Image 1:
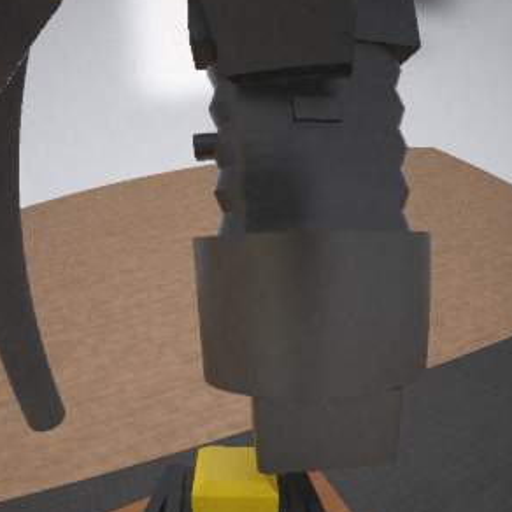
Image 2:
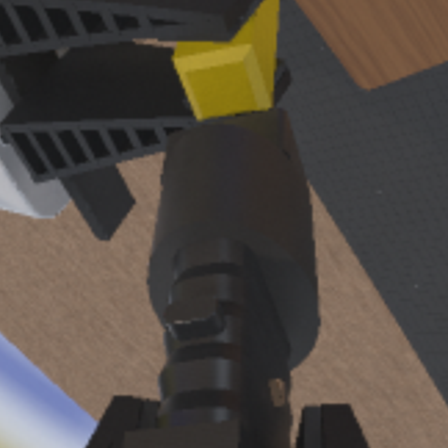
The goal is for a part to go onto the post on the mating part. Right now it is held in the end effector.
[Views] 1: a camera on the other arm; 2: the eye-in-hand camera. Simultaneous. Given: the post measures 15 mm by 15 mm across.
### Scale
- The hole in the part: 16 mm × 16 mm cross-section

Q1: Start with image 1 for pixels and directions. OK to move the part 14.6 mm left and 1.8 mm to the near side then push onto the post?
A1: No. Swing the part's rear end 5° right and 4° to the near side, pivoting on its leading end. Then make that move, and slide it straight on.
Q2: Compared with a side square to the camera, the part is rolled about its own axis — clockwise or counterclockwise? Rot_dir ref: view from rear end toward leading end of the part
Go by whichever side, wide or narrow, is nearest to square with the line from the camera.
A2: Counterclockwise
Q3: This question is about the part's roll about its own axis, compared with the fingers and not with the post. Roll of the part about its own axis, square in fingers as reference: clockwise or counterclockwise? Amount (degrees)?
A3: Counterclockwise, 18°
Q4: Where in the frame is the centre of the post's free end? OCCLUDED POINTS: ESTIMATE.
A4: (235, 462)
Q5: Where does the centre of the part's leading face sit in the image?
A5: (317, 437)
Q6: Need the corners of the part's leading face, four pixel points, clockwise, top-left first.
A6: (251, 415), (361, 407), (399, 463), (257, 476)
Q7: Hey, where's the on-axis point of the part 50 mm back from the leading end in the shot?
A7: (310, 144)
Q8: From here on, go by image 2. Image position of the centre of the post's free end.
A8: (222, 90)
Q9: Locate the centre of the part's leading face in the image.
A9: (241, 166)
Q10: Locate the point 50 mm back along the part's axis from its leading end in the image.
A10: (233, 387)
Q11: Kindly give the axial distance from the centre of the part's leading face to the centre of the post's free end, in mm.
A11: 5.5 mm
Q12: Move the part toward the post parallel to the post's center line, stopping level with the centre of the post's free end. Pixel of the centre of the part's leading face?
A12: (243, 148)
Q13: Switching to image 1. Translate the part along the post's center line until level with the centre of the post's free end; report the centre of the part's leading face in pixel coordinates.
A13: (314, 462)
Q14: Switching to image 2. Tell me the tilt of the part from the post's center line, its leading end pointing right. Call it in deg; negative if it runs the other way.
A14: -2
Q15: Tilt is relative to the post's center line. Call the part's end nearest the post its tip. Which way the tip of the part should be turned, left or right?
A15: It should be turned to the right.
